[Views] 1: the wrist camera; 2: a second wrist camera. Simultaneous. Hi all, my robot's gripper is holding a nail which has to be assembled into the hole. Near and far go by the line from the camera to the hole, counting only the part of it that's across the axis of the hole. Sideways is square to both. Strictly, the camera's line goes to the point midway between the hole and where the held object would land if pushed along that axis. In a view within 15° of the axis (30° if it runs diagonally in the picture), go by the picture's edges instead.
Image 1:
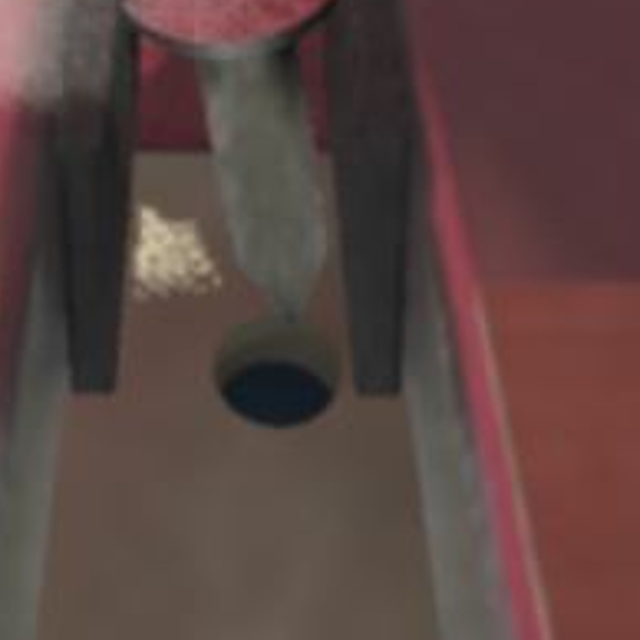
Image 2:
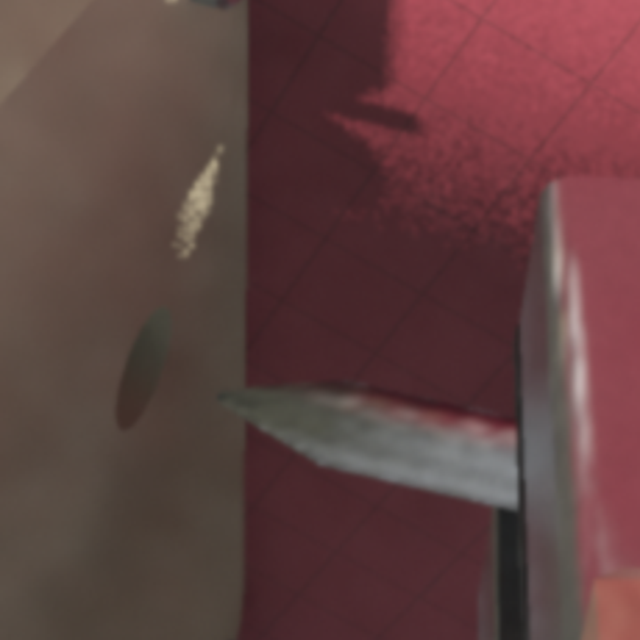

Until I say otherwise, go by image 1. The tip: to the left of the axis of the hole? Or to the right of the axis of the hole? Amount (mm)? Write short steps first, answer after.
Tip at (294, 318), hole at (277, 369)
Gap along the axis ≈ 4.8 mm
Pushed straight in, it lands at (292, 368)
Its miss has a component of 15.8 px to the right
Scale that way ≈ 17.59 px/mm
Offset = 15.8 / 17.59 = 0.9 mm
Final answer: 0.9 mm right
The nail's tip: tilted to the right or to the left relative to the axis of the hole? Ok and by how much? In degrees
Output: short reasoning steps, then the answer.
Tip at (294, 318)
20 mm back along its center line: (253, 92)
If it were straight, that would be at (301, 73)
The difference has a component of 46.6 px to the left
At about 21.02 px/mm, that's 46.6 / 21.02 = 2.2 mm
Its rear end leans asin(2.2 / 20) = 6° that way, so its tip points to the right
Final answer: 6 degrees right
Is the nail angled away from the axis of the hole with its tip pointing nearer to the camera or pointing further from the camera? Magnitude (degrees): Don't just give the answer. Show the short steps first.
If it were straight, the nail would be seen about 34° from end-on
It's seen about 31° from end-on
Its rear end leans 34 - 31 = 3° nearer to the camera, so its tip points further from the camera
Final answer: 3 degrees further
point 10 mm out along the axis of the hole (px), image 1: (278, 262)
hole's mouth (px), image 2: (144, 367)
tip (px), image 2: (220, 396)
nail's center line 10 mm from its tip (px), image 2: (374, 431)
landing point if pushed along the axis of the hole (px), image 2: (145, 376)
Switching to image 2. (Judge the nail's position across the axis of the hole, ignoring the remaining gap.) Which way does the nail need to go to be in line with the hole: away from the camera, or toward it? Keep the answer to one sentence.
It needs to go toward the camera.
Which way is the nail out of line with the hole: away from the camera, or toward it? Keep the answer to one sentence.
It is out of line away from the camera.
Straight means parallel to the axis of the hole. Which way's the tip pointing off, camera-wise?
Away from the camera.
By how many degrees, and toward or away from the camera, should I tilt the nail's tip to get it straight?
7 degrees, toward the camera.
